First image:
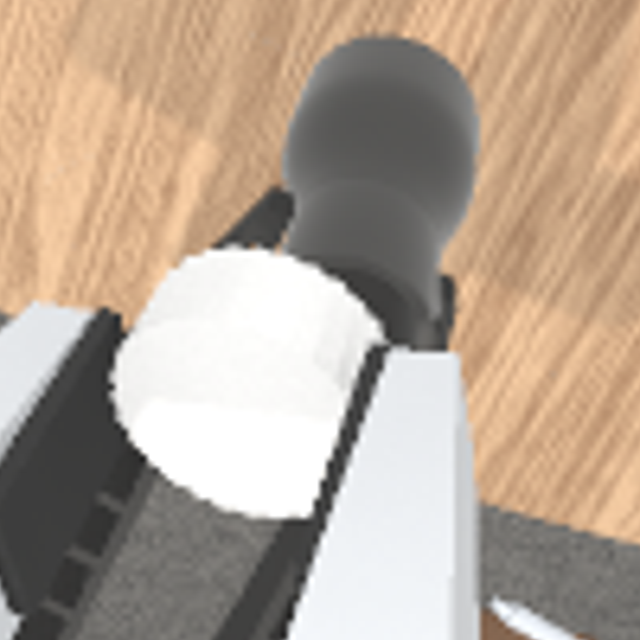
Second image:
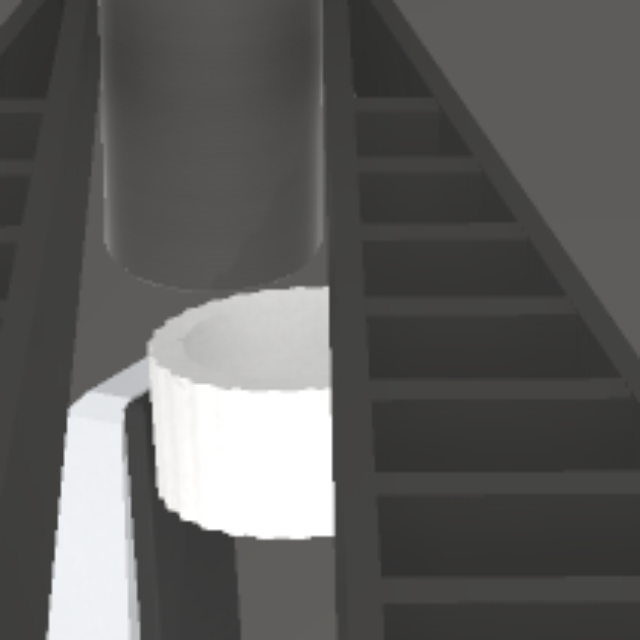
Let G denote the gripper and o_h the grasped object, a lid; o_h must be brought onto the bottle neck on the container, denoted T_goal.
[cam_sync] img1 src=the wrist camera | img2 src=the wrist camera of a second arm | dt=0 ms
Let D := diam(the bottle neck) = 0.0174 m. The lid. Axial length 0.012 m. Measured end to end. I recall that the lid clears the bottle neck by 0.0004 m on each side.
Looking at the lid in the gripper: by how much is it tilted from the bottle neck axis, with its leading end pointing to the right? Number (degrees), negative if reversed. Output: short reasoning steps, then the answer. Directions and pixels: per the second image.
Leading end at [295, 336]
10 mm back along its center line: [301, 452]
If it were straight, that would be at [294, 441]
The difference has a component of 6.8 px to the right
At about 12.15 px/mm, that's 6.8 / 12.15 = 0.6 mm
Its tail end leans asin(0.6 / 10) = 3° that way, so its leading end points to the left
Final answer: -3

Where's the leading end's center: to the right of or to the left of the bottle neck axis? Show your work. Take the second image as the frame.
Leading end at [295, 336], bottle neck at [213, 240]
Gap along the axis ≈ 7.7 mm
Pushed straight on, it lands at [295, 252]
Its miss has a component of 81.6 px to the right
Scale that way ≈ 12.44 px/mm
Offset = 81.6 / 12.44 = 6.6 mm
Final answer: Right

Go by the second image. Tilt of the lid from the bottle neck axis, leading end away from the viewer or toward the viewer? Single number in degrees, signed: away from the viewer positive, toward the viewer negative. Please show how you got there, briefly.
Leading end at [295, 336]
10 mm back along its center line: [301, 452]
If it were straight, that would be at [294, 441]
The difference has a component of 12.6 px toward the viewer
At about 6.85 px/mm, that's 12.6 / 6.85 = 1.8 mm
Its tail end leans asin(1.8 / 10) = 10° that way, so its leading end points away from the viewer
Final answer: +10

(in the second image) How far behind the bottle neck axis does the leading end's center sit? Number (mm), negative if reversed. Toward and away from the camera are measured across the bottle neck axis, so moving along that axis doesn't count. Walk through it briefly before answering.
The second image: leading end at [295, 336], bottle neck at [213, 240]
The first image: leading end at [271, 348], bottle neck at [348, 328]
Let g be the gap along the axis, d the offset away from the second image's camera, and s the offset to the right in the second image
s ≈ 6.6 mm
In the second image it looks 7.8 mm out along the axis: 0.88 g - 0.48 d + 0.01 s = 7.8
In the first image it looks 3.8 mm out along the axis: 0.49 g - 0.83 d - 0.25 s = 3.8
Solving: g = 7.7 mm, d = -2.0 mm
Final answer: -2.0
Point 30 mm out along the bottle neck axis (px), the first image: [320, 492]
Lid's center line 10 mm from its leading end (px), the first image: [243, 409]
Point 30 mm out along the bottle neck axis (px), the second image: [216, 552]
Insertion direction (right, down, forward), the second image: [0.00, -0.93, -0.36]
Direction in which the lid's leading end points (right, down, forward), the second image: [-0.06, -0.98, -0.18]
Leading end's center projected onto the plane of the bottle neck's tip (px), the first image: [281, 312]

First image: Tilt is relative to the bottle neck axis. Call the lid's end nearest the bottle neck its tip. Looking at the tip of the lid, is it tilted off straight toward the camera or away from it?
Toward

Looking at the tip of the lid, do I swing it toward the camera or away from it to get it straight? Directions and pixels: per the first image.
Away

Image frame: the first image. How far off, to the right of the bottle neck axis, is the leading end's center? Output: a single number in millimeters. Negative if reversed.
-6.8

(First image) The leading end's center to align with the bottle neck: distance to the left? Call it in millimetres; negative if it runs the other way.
-6.8
